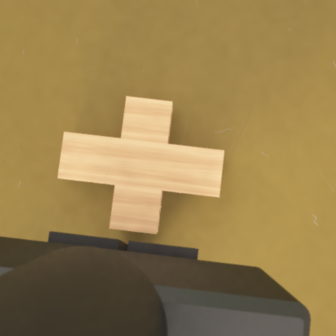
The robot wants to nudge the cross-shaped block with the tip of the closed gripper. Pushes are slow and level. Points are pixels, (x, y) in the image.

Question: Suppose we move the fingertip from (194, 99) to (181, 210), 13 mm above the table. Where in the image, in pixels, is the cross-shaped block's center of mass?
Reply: (142, 165)

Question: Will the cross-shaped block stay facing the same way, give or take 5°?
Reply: No
